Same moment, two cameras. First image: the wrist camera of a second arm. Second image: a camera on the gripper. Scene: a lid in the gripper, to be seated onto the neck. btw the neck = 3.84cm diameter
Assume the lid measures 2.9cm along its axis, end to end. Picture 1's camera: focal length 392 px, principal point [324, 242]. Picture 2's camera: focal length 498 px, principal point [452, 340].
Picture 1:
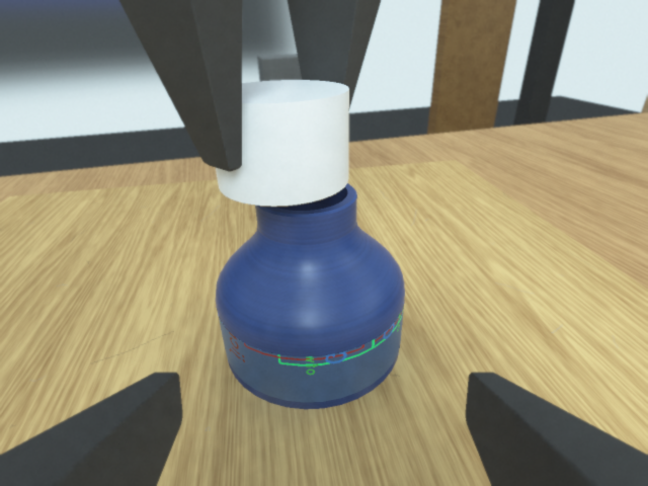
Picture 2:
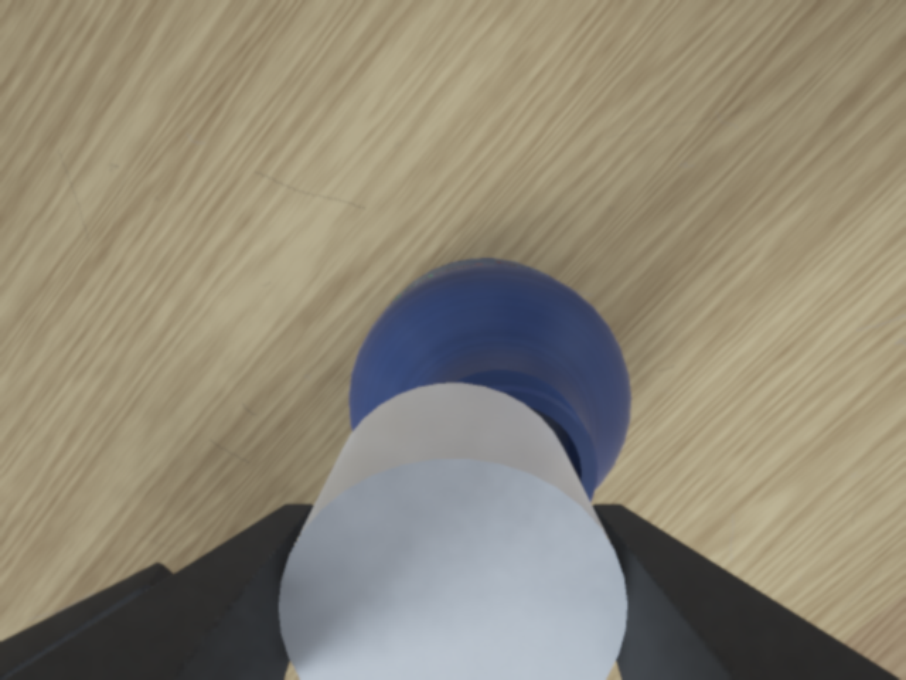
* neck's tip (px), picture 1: [305, 192]
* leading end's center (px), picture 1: [284, 180]
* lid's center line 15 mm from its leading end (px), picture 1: [280, 136]
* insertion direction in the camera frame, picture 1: [0.03, 0.87, 0.50]
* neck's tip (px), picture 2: [503, 477]
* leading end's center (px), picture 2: [452, 497]
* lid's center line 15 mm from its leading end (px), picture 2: [452, 548]
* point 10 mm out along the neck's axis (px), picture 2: [509, 504]
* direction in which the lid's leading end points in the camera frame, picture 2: [0.00, -0.22, 0.98]
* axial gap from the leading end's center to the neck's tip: 8.1 mm
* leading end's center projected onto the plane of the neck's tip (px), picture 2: [452, 475]
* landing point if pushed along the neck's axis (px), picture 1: [286, 201]
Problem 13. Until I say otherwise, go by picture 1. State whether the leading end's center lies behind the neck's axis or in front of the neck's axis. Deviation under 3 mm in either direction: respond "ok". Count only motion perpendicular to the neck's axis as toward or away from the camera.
in front
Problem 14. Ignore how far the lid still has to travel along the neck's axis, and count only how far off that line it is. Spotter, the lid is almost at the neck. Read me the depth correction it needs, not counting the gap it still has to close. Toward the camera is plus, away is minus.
-7.1 mm
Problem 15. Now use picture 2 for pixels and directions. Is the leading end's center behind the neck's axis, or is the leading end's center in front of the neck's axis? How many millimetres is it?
in front, 1.4 mm
